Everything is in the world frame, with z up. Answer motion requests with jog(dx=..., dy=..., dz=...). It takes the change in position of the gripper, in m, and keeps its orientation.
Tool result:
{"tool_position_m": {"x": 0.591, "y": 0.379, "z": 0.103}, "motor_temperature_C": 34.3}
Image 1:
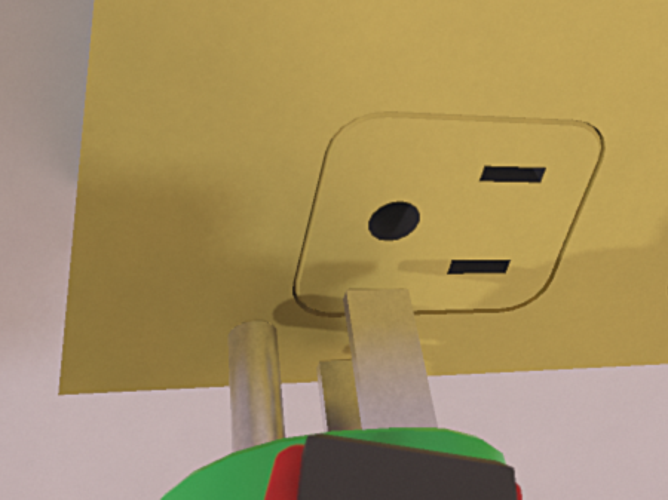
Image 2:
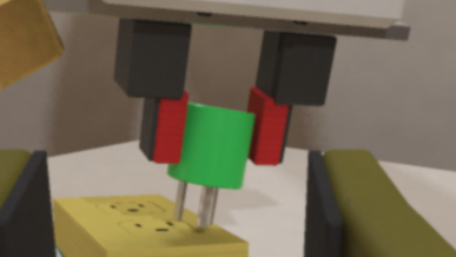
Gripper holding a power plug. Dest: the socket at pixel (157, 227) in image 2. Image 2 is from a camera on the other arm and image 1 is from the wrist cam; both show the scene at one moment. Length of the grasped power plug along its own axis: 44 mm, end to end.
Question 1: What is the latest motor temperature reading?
34.3 C
